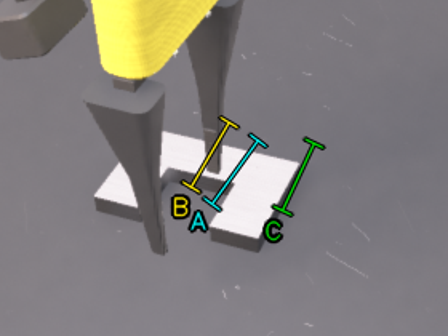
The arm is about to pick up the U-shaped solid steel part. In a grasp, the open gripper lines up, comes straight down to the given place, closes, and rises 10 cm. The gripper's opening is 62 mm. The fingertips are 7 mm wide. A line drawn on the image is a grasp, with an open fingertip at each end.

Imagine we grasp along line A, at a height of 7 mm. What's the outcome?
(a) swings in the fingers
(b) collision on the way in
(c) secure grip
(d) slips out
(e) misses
c
